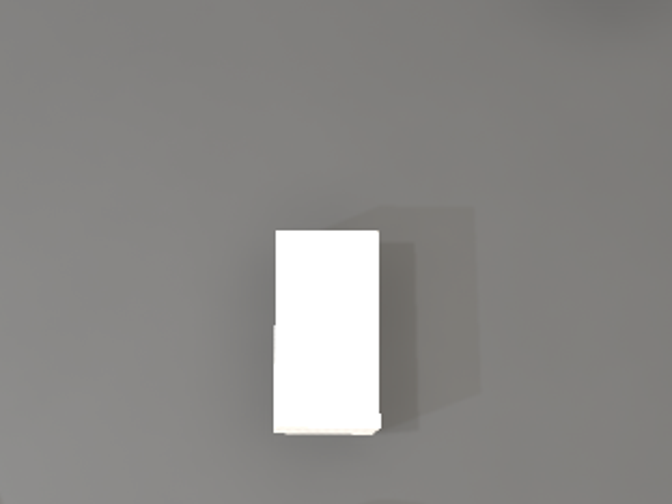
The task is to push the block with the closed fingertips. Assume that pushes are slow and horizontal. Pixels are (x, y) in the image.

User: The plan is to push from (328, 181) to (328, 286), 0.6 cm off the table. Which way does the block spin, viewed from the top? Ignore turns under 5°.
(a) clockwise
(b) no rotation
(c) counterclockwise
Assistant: b
